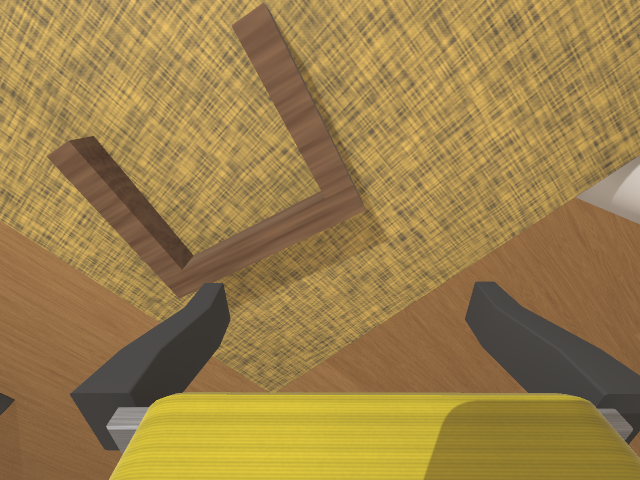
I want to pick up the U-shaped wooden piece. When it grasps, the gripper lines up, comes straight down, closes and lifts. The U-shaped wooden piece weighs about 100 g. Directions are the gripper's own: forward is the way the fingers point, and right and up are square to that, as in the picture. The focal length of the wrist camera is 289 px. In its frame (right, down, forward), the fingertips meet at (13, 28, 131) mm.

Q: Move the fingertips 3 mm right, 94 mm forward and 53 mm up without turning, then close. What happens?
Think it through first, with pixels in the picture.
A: Open fingertips: (260, 147) and (427, 145)
Their height above the table: 9 mm
Way in: clear.
The fingers overlap it by 13 mm from their tips.
Width at the pads: 30 mm
Once gripped, the pads press on it head-on.
Weight: about 100 g
Center of mass: (232, 201), 72 mm horizontally from the middle of where it's gripped
The pads can hold that.
Answer: It's held firmly, and lifts cleanly.

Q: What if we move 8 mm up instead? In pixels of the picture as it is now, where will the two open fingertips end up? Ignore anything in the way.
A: (223, 287) and (473, 286)

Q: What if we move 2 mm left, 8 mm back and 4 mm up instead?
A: (216, 307) and (475, 306)

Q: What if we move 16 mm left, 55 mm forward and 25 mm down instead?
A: (234, 278) and (400, 278)

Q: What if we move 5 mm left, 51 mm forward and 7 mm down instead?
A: (245, 257) and (422, 256)
